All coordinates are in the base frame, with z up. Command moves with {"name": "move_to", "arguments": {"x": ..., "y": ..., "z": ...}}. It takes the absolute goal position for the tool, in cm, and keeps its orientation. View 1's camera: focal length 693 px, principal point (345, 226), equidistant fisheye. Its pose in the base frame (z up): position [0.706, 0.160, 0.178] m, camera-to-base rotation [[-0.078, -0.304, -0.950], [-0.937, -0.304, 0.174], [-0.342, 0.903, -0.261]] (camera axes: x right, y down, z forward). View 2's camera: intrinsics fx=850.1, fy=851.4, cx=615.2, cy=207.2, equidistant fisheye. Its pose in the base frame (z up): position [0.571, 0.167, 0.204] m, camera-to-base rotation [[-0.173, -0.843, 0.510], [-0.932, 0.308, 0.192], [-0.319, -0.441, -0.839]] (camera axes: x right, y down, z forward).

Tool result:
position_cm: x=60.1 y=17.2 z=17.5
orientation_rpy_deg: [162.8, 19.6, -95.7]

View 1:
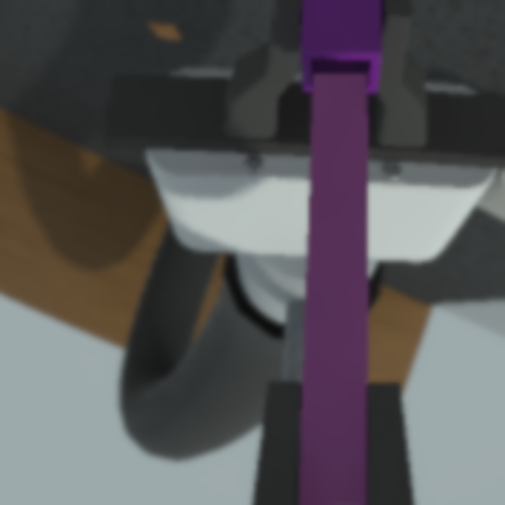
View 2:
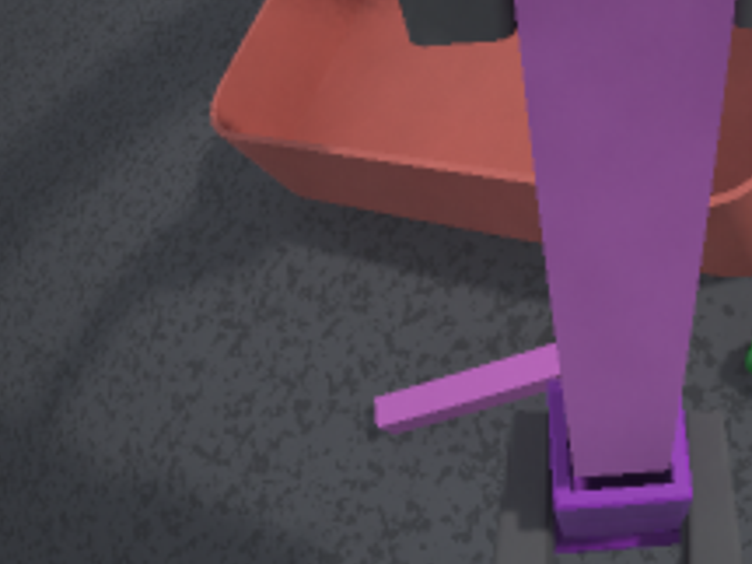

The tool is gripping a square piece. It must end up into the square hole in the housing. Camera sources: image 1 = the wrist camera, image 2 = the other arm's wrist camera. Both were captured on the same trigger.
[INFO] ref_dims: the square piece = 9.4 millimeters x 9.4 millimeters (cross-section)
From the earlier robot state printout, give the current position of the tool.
x=60.1 y=17.2 z=17.5
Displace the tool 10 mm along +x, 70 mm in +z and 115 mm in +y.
{"name": "move_to", "arguments": {"x": 61.1, "y": 28.7, "z": 24.5}}
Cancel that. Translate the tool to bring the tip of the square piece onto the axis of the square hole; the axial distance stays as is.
{"name": "move_to", "arguments": {"x": 60.1, "y": 17.2, "z": 17.5}}
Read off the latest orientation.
[162.8, 19.6, -95.7]
